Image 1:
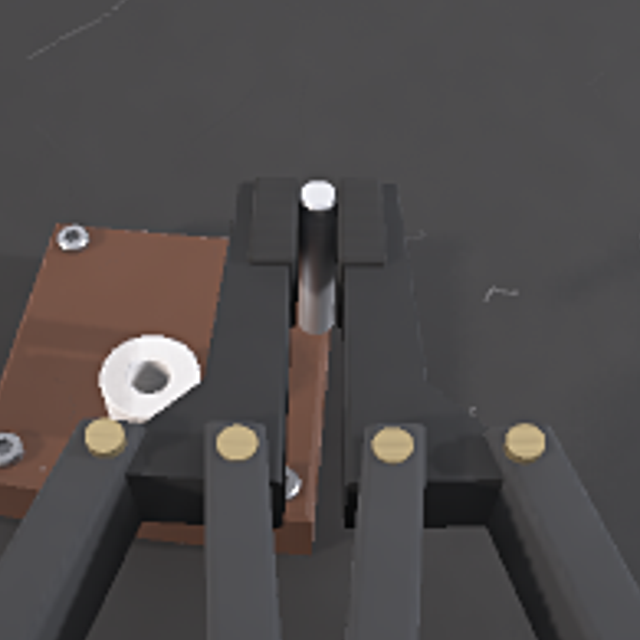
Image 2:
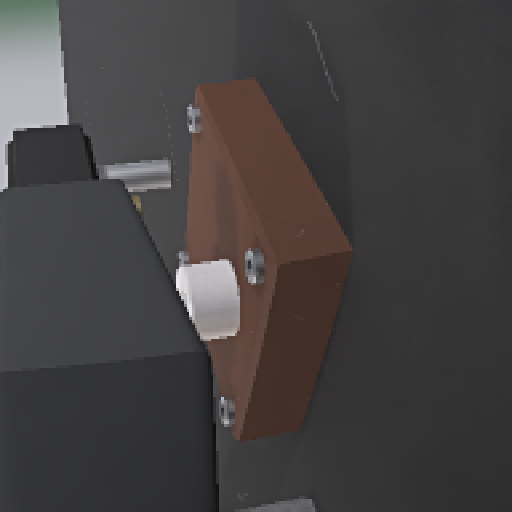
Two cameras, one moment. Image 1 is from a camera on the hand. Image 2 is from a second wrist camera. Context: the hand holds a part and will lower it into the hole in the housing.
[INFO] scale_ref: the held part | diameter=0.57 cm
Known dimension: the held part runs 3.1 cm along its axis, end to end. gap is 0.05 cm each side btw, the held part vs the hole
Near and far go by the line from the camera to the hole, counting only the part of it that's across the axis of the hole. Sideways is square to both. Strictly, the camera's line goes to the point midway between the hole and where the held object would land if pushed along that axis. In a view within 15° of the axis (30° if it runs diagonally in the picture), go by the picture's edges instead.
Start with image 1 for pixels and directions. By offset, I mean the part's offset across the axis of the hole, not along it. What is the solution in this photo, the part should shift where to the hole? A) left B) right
A

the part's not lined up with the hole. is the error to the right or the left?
to the right

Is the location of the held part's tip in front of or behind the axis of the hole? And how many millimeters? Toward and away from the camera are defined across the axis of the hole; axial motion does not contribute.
behind, 6 mm

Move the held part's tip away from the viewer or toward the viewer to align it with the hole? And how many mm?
toward, 6 mm
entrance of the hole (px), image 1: [149, 374]
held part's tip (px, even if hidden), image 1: [315, 322]
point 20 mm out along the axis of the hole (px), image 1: [132, 299]
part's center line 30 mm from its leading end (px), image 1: [318, 197]
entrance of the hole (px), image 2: [183, 304]
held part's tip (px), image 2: [169, 172]
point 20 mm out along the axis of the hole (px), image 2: [85, 316]
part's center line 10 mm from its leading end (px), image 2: [119, 178]
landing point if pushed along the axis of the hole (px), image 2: [177, 171]
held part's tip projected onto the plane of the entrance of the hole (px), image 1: [315, 328]
